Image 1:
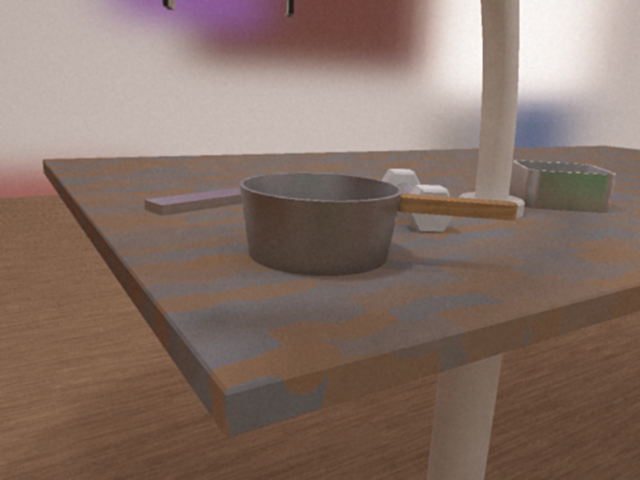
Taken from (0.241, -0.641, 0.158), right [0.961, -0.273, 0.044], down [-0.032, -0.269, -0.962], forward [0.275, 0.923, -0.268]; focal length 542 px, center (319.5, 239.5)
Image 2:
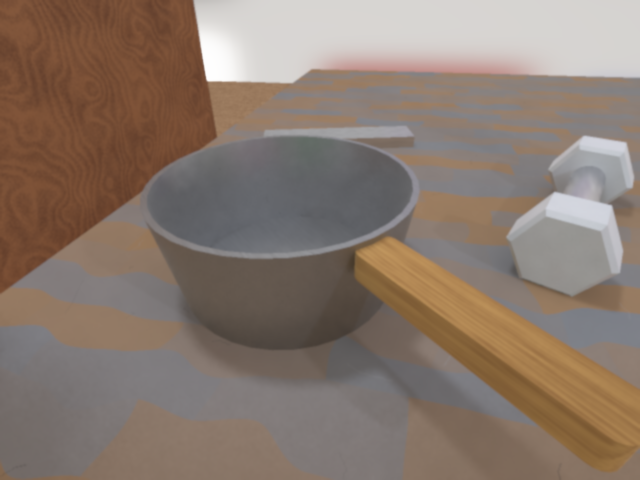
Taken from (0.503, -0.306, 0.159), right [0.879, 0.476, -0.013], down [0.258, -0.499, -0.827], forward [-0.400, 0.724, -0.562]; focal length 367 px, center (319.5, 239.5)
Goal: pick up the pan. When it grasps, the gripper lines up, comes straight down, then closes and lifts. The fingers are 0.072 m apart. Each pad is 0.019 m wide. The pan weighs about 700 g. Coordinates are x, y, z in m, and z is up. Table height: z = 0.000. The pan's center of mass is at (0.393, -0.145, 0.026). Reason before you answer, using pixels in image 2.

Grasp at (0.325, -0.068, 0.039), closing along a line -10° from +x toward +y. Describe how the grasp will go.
Open fingertips: (242, 153) and (303, 173)
Their height above the table: 0.039 m
Way in: a finger hits the pan at (306, 136).
Answer: A finger hits the pan on the way in.
